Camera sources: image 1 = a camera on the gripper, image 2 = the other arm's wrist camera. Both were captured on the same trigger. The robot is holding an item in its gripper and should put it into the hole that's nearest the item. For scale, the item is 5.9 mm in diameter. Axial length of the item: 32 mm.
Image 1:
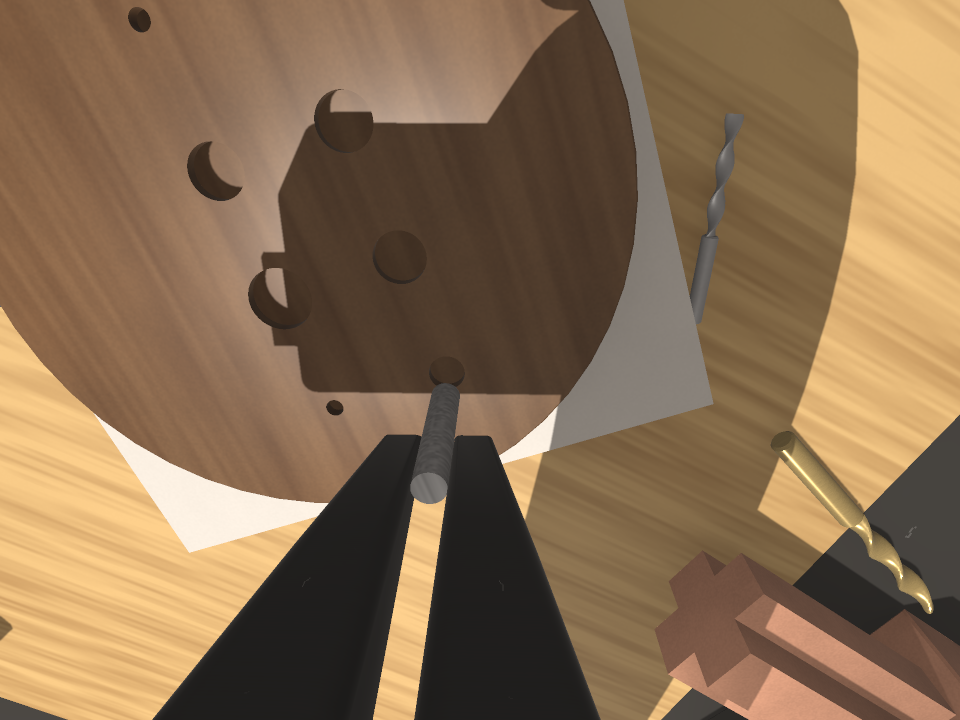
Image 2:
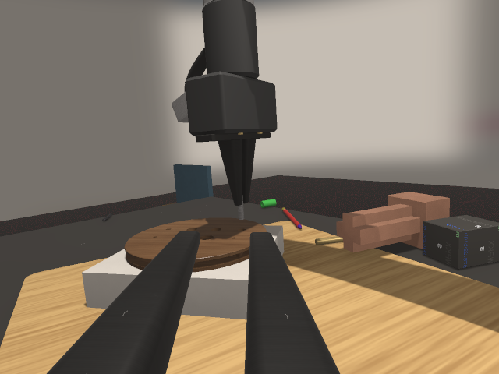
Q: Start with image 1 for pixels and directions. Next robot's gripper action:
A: It's lined up and straight, so push it straight in.
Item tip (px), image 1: (445, 396)
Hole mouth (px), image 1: (446, 372)
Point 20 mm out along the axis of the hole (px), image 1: (438, 416)
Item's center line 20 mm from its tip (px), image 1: (436, 447)
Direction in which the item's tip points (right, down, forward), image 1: [0.02, -0.39, 0.92]
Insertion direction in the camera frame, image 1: [0.02, -0.39, 0.92]
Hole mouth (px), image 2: (241, 229)
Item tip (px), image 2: (241, 219)
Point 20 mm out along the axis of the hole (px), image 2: (240, 210)
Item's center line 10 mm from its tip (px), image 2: (240, 209)
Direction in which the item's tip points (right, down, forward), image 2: [0.06, 0.99, 0.15]
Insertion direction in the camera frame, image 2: [0.06, 0.99, 0.14]
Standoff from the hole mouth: 11 mm
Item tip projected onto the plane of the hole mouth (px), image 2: (242, 229)
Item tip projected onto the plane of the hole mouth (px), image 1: (449, 373)
